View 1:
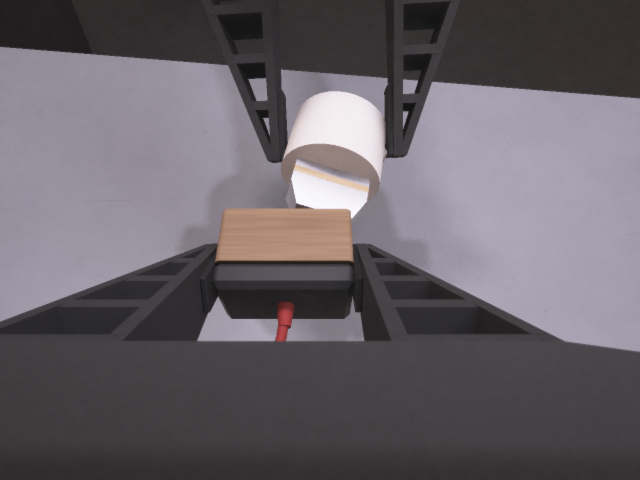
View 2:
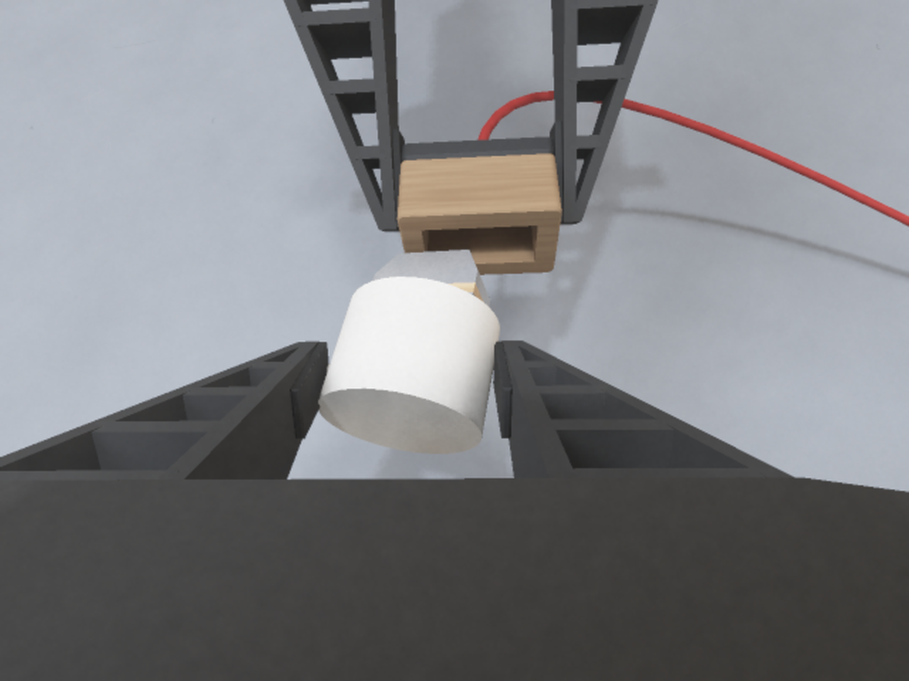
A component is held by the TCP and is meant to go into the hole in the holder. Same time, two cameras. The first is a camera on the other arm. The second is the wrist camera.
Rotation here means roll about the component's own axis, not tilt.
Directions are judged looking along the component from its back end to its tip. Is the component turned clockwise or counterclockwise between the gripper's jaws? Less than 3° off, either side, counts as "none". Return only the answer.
counterclockwise

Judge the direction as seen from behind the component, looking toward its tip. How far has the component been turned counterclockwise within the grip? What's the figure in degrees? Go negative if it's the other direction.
17

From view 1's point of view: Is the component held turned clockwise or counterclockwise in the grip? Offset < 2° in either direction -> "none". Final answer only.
clockwise

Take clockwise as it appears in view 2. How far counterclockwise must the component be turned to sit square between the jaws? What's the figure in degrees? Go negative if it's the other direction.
-17
